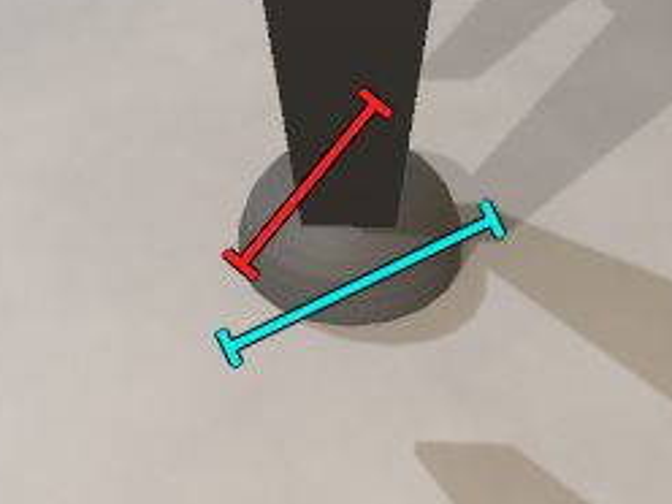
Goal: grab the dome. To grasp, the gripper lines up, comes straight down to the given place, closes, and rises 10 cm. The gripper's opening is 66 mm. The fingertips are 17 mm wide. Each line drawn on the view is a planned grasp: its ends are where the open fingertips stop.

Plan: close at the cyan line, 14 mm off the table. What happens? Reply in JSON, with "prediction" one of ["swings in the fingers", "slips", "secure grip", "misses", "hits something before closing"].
{"prediction": "slips"}
